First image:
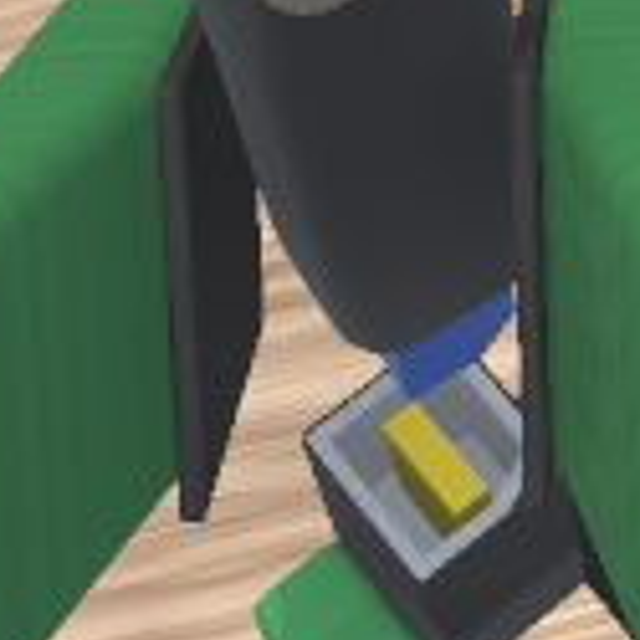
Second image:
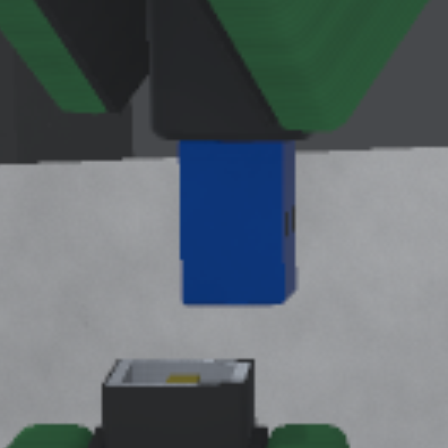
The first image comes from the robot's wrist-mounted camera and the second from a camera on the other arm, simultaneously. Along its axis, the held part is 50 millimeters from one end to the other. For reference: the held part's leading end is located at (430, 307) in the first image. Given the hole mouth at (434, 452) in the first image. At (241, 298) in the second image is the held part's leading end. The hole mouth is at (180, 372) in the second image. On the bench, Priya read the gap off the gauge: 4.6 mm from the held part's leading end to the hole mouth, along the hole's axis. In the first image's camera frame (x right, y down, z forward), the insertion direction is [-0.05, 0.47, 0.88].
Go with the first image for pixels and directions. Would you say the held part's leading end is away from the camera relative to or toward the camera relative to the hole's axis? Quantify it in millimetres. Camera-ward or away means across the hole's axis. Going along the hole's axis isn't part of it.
away, 6.3 mm
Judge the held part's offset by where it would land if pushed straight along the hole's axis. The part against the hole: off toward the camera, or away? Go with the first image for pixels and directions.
away
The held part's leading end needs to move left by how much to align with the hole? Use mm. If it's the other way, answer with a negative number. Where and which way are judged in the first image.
1.6
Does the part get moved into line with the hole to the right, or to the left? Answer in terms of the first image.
left
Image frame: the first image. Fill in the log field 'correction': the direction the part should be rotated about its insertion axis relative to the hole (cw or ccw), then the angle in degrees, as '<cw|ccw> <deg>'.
ccw 6
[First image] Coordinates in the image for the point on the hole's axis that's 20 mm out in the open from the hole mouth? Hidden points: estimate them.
(402, 328)
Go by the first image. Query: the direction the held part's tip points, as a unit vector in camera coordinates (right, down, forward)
[-0.05, 0.47, 0.88]
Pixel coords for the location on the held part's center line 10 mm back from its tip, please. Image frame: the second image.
(239, 162)
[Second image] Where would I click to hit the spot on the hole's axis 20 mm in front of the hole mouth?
(176, 91)
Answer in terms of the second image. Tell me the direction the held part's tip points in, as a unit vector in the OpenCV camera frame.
[-0.01, 0.98, 0.18]
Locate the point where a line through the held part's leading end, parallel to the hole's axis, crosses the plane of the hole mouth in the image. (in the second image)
(242, 359)
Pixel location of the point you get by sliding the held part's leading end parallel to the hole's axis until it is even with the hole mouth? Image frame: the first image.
(437, 335)
